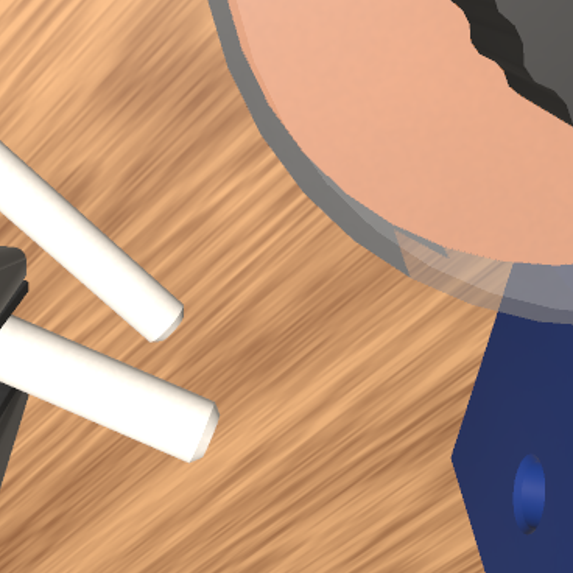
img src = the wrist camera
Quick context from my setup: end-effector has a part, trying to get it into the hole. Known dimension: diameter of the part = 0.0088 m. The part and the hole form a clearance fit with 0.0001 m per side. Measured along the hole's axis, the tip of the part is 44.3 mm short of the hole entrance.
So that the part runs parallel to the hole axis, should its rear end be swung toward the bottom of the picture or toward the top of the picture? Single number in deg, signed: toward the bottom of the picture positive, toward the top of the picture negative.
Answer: 12
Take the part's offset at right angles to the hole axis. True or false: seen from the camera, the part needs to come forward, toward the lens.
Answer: False
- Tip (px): [211, 436]
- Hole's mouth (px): [528, 493]
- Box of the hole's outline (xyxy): [515, 460, 542, 527]
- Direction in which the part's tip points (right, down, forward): [0.92, 0.39, -0.02]
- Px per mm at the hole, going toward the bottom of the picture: 7.6
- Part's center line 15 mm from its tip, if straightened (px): [103, 416]
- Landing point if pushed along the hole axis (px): [532, 495]
